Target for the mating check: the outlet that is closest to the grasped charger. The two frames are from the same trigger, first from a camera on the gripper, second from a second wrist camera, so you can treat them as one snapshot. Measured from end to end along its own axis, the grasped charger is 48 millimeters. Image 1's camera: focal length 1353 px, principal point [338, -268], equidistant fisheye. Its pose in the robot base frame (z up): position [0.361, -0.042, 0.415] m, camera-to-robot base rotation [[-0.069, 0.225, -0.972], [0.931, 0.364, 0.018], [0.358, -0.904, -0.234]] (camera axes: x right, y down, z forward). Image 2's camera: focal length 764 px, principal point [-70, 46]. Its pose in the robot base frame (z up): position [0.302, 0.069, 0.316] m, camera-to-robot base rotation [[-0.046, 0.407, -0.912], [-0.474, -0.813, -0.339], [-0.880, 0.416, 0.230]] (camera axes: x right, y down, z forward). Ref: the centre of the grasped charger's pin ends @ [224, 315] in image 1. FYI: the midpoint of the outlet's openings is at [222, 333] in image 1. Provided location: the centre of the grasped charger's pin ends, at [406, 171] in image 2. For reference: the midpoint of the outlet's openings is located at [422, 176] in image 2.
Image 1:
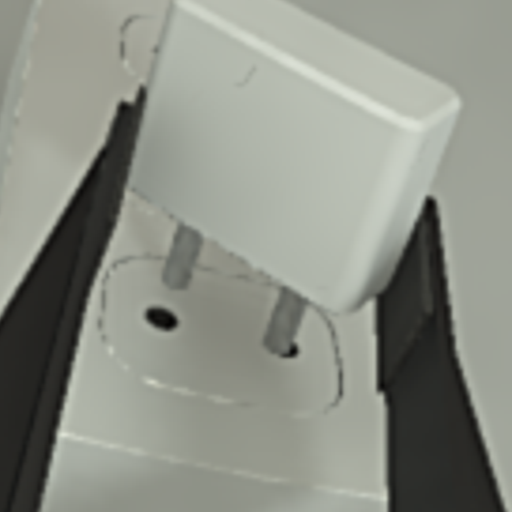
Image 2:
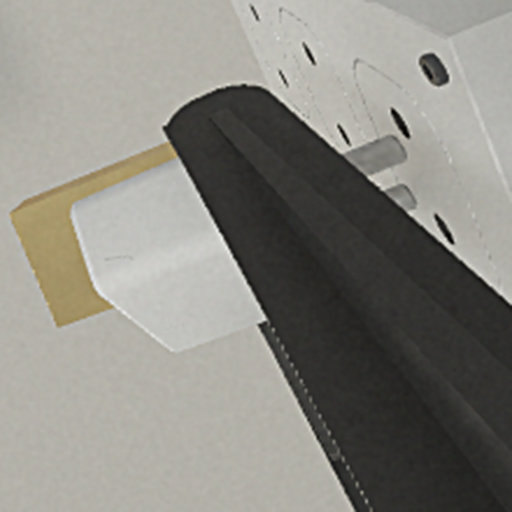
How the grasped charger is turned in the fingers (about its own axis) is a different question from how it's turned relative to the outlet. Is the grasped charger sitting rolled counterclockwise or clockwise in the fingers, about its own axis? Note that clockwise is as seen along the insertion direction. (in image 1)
Clockwise
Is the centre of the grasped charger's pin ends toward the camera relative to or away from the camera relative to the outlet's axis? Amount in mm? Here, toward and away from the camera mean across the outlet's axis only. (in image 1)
Away, 2.8 mm
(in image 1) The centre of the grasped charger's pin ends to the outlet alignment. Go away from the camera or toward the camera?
Toward
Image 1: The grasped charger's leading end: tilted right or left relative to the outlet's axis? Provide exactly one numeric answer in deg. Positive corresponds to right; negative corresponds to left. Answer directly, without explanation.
4
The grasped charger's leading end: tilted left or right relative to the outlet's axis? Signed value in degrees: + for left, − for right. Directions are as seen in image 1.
-4
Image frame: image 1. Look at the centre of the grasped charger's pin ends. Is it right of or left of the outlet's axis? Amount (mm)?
Left, 0.9 mm
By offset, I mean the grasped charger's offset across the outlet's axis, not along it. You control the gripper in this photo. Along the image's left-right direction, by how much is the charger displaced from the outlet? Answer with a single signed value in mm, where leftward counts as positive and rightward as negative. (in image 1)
+0.9 mm
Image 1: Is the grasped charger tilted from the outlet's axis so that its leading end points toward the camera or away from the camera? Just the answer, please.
Toward
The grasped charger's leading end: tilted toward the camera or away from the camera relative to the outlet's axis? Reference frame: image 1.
Toward
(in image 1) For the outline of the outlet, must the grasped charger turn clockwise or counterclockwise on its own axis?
Counterclockwise
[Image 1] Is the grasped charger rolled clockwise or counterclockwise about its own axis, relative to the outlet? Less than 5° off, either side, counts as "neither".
Clockwise
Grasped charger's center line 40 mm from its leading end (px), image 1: [299, 94]
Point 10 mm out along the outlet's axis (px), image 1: [244, 285]
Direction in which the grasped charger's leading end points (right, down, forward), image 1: [-0.30, 0.94, 0.19]
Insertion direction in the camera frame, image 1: [-0.36, 0.90, 0.23]
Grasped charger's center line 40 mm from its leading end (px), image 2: [167, 266]
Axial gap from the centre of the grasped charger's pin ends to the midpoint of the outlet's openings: 1.0 mm
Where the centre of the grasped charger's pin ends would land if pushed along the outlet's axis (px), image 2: [413, 169]
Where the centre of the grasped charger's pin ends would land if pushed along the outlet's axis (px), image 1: [221, 320]
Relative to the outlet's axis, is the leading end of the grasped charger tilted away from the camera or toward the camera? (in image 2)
Toward
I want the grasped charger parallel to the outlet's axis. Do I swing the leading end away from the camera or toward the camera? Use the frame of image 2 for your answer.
Away
